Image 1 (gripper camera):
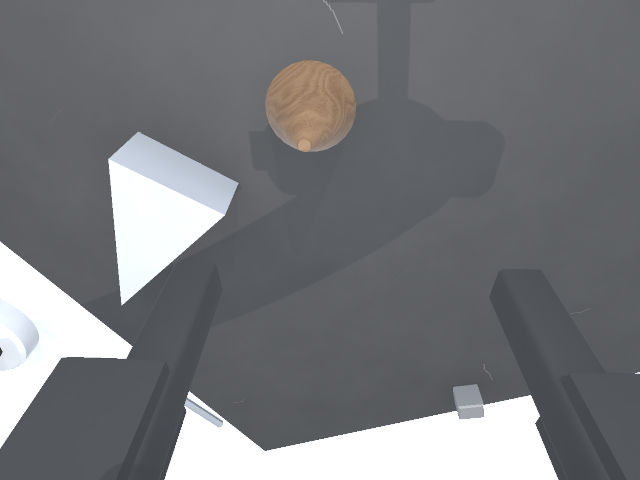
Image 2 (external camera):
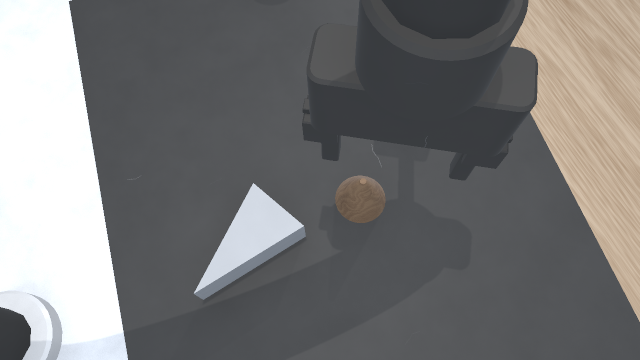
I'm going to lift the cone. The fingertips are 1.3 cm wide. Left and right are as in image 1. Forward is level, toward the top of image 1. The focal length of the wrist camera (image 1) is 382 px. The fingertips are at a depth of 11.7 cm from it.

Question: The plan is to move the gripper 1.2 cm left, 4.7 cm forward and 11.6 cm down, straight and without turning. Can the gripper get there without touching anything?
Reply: Yes

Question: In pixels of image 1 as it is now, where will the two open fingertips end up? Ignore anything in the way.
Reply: (239, 38) and (414, 39)

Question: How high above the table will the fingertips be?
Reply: 0.9 cm
